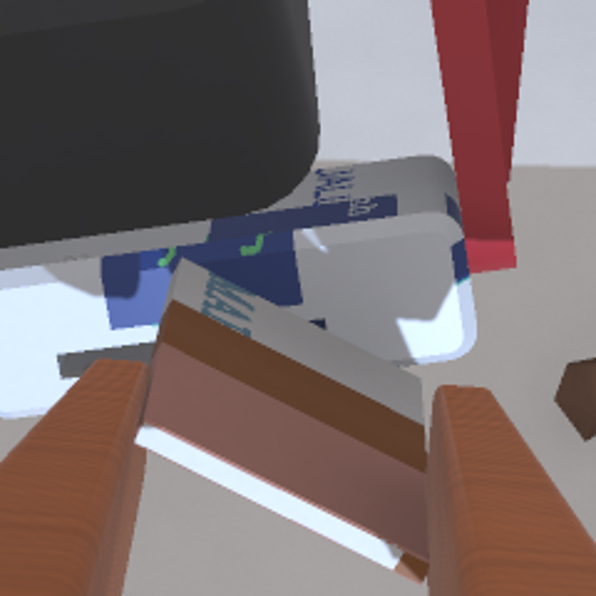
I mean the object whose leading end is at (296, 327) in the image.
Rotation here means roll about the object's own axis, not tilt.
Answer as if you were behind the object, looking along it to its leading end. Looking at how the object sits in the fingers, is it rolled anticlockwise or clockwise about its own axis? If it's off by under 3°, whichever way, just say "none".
clockwise
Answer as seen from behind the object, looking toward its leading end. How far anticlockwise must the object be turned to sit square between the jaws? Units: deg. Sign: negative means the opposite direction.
24
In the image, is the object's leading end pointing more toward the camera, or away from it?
away
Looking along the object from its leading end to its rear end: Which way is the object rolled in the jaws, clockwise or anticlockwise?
anticlockwise
